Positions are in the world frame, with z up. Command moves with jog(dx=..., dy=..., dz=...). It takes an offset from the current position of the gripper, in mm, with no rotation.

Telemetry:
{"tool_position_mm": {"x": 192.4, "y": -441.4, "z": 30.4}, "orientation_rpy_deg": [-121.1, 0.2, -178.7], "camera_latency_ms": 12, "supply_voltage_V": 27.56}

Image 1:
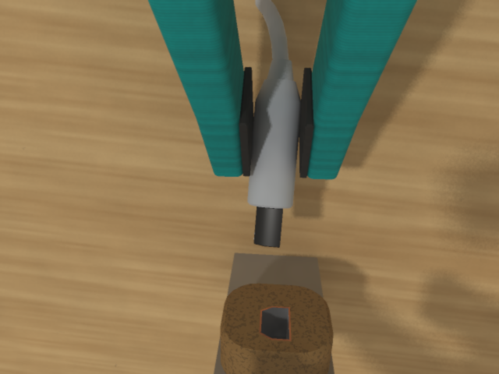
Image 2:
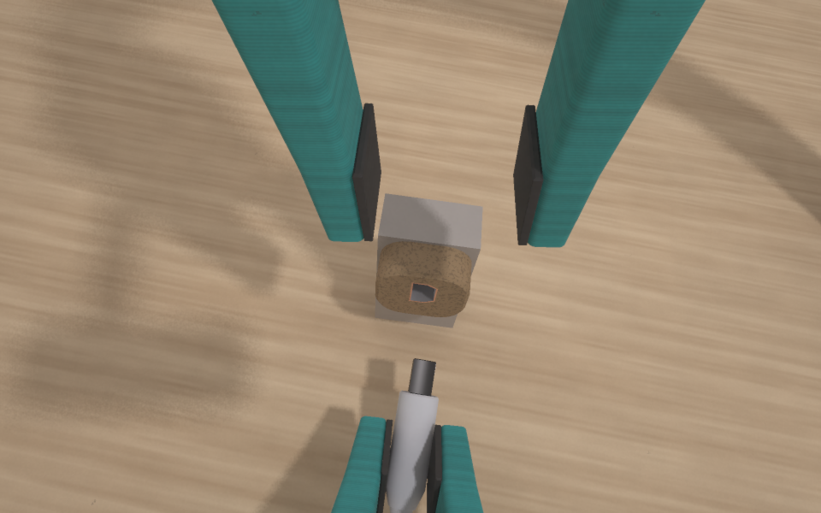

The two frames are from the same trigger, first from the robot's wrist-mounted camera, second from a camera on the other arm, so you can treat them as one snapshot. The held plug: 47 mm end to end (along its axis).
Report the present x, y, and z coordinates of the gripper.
{"x": 192.4, "y": -441.4, "z": 30.4}

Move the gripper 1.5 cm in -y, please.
jog(dx=0.0, dy=-15.0, dz=0.0)
